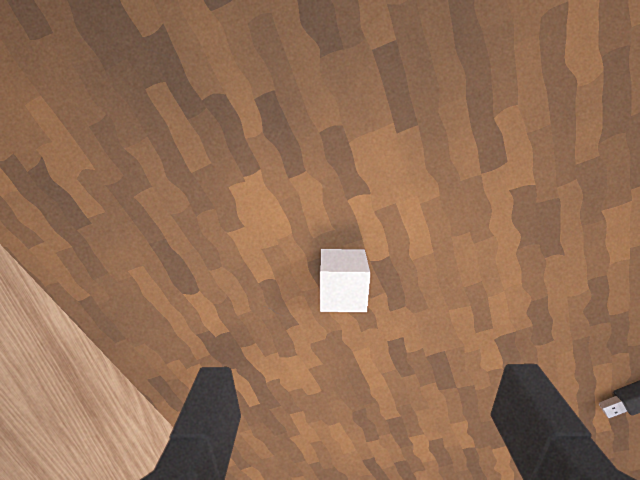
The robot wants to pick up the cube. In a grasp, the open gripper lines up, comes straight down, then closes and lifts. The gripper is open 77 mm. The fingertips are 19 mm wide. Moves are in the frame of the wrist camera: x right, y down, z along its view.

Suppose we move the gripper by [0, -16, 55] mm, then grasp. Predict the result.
The fingers miss it, and close on air.

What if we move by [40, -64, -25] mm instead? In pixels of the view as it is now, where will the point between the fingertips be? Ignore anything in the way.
[563, 152]

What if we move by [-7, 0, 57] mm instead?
[334, 334]

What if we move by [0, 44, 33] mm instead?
[353, 462]

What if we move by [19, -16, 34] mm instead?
[400, 310]

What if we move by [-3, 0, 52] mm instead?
[341, 338]

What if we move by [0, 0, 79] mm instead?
[344, 322]
